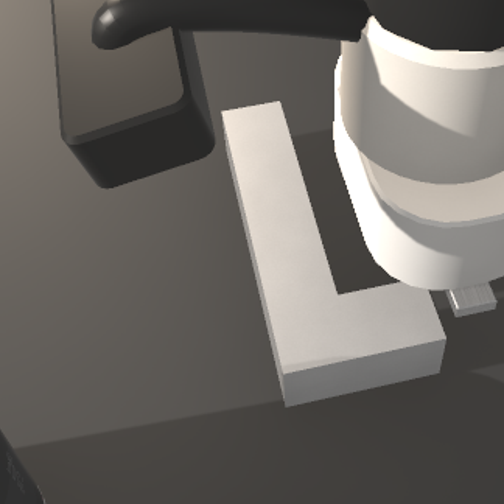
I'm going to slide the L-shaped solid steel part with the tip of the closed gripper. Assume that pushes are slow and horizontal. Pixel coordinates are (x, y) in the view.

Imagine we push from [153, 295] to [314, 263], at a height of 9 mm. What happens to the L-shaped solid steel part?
It slides along with almost no turn.
